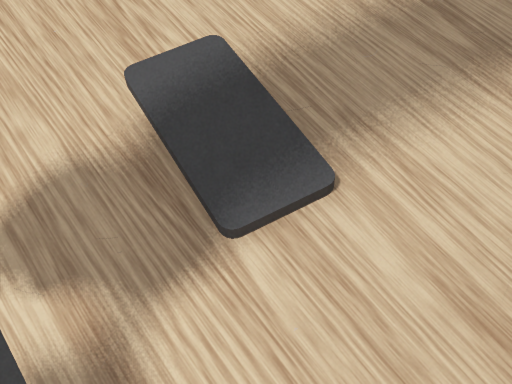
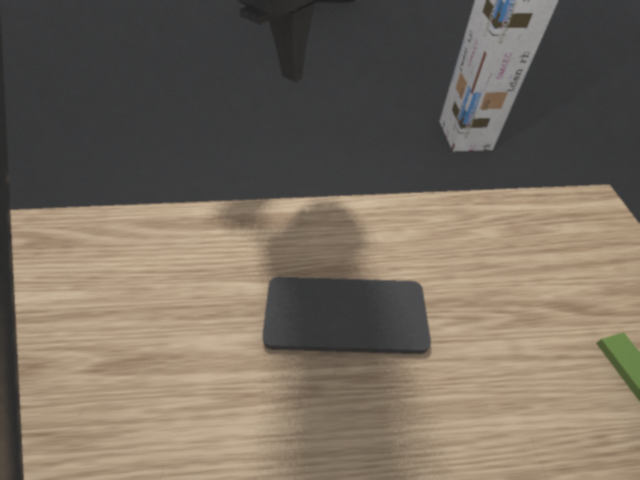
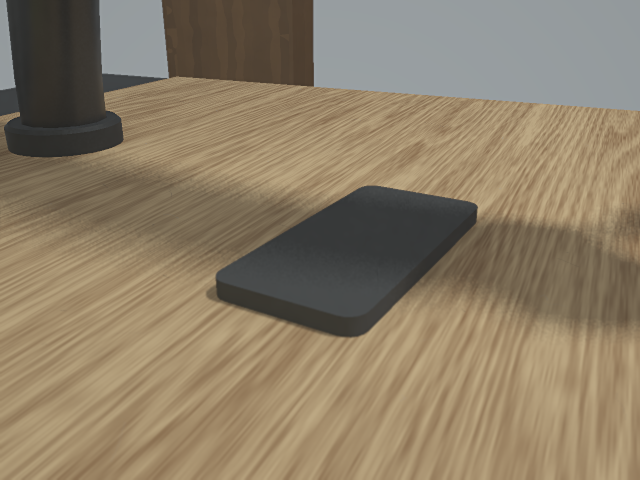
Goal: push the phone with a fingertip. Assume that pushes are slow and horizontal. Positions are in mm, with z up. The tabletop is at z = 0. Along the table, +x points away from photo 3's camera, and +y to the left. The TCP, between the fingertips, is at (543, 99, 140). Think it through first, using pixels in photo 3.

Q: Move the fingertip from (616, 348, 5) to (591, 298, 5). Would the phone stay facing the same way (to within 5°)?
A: Center of mass: (363, 244)
Path: (241, 221) to (333, 238)
Looking along the push, its line passes 1 mm right of the center of mass.
That leaves almost no lever to turn it.
Answer: Yes.
